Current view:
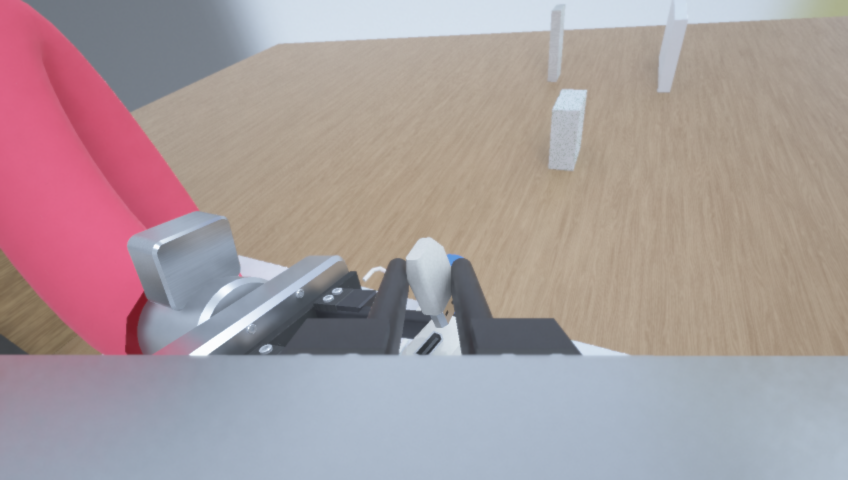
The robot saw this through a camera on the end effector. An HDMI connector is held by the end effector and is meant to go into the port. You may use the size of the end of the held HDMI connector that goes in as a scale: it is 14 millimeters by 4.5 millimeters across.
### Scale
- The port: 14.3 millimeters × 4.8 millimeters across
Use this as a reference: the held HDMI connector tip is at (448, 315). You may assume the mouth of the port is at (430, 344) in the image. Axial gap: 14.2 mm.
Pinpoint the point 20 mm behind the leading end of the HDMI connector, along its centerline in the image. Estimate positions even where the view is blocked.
(431, 275)

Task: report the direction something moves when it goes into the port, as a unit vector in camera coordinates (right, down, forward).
[0.00, 0.88, 0.47]

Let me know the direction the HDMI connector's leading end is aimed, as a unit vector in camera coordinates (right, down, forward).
[0.34, 0.80, 0.49]

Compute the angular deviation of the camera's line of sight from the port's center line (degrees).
47

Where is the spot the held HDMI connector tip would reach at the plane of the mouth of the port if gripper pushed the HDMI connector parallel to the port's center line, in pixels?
(446, 342)

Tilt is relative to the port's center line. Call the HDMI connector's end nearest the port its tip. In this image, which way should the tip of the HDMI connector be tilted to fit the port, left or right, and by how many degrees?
Left, 20 degrees

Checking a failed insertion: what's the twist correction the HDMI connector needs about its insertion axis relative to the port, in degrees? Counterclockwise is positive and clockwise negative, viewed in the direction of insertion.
-6°

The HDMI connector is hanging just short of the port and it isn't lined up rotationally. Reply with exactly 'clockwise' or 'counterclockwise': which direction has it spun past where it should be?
counterclockwise

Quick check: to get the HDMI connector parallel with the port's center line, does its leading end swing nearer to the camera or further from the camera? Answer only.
Nearer

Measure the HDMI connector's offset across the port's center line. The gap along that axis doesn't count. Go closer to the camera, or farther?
Closer.

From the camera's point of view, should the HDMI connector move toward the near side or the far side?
Toward the near side.
